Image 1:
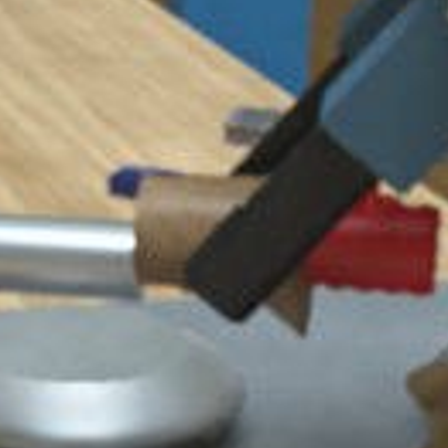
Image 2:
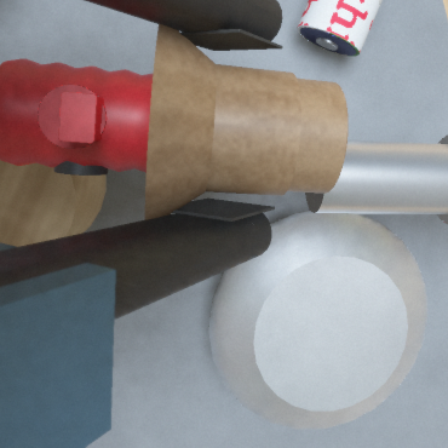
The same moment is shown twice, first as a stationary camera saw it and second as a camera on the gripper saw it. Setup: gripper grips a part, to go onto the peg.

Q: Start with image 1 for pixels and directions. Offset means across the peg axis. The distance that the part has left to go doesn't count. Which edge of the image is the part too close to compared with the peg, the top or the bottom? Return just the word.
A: top
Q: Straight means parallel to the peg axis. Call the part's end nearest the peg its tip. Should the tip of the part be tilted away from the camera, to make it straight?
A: No
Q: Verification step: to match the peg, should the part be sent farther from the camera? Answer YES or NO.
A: YES
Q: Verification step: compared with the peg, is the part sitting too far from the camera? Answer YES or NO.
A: NO
